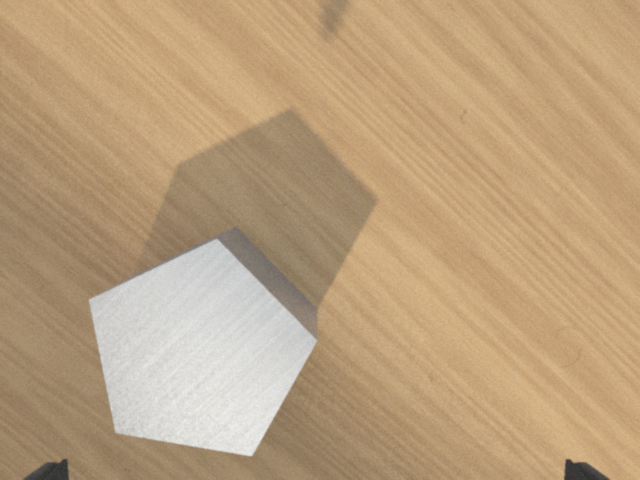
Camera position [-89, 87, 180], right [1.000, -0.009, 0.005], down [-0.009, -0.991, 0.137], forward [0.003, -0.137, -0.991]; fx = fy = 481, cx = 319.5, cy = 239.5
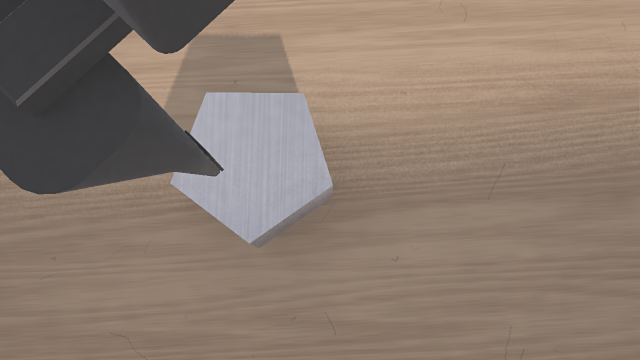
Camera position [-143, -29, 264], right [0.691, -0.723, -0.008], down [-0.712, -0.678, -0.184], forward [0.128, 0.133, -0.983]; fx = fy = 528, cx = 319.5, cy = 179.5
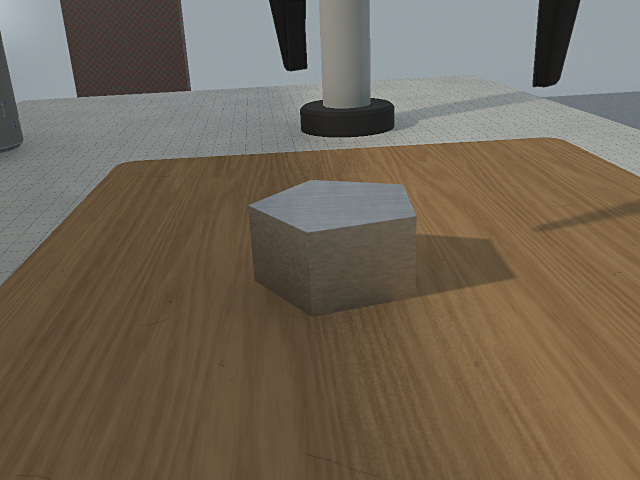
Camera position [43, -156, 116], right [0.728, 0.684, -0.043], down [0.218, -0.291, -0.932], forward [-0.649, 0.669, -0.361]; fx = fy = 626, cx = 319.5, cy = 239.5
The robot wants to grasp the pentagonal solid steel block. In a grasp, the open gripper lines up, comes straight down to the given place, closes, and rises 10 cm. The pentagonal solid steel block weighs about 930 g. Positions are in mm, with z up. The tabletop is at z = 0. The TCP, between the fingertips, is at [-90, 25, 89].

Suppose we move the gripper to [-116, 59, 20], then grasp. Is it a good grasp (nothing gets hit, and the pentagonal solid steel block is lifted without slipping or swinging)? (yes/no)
no
